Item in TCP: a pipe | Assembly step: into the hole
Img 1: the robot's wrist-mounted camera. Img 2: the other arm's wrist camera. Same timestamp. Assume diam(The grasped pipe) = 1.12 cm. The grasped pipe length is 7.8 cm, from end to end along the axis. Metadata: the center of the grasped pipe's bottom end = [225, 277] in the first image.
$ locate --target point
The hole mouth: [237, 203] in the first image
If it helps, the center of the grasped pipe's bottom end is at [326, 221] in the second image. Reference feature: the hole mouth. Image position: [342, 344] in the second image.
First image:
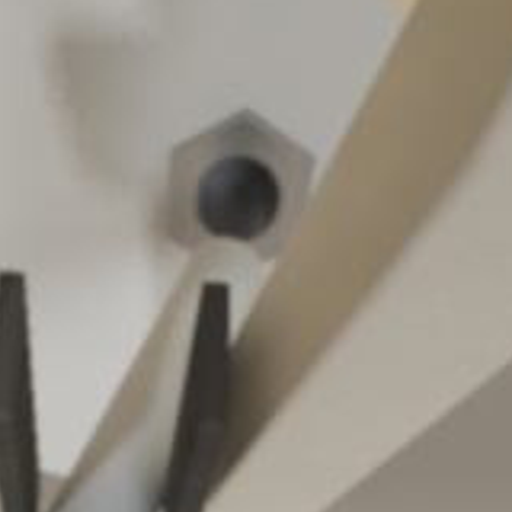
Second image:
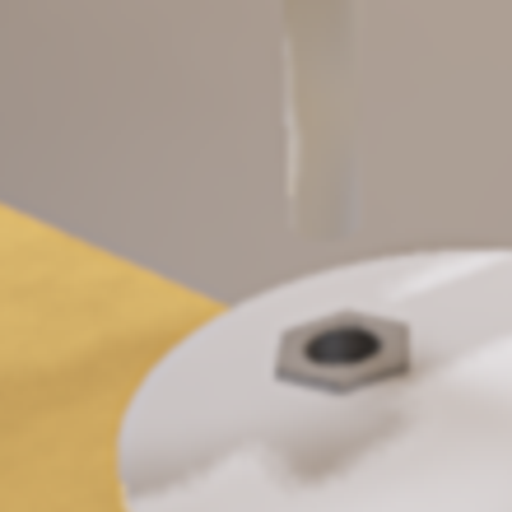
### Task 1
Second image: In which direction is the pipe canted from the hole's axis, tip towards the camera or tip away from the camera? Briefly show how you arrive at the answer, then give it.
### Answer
If it were straight, the pipe would be seen about 66° from end-on
It's seen about 56° from end-on
Its rear end leans 66 - 56 = 10° towards the camera, so its tip points away from the camera
=> away
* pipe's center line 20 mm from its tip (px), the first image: [184, 356]
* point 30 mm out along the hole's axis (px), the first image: [220, 312]
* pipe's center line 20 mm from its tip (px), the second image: [324, 112]
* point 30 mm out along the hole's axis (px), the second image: [326, 177]
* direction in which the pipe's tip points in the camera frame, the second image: [-0.03, 0.87, 0.48]
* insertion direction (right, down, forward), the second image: [0.06, 0.94, 0.34]
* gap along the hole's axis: 22.6 mm
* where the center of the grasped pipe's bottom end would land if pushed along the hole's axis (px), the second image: [338, 345]
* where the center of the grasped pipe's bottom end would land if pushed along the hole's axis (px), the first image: [237, 197]
